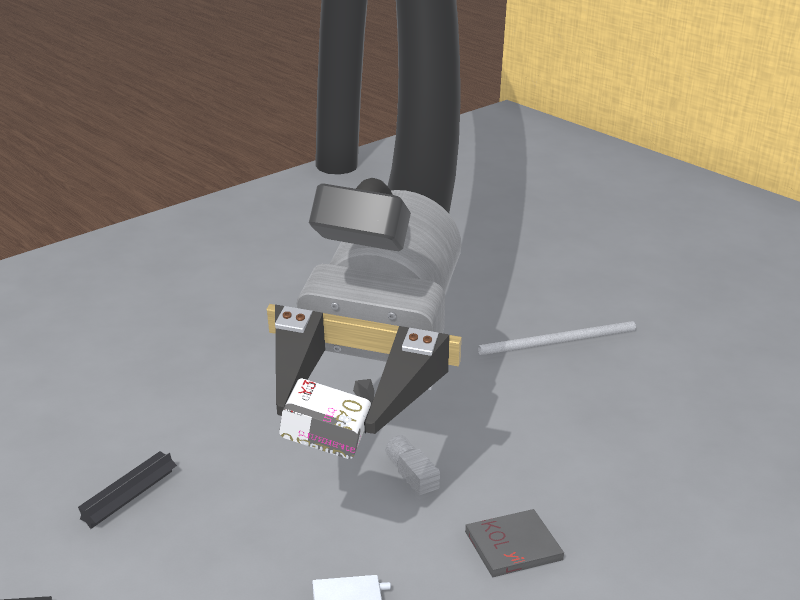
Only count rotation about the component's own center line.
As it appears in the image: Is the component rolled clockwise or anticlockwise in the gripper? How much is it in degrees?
Clockwise, 10 degrees

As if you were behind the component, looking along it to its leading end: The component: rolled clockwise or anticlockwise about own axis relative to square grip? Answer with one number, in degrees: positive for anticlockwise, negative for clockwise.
10

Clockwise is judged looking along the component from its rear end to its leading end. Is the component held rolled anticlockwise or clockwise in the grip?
Anticlockwise
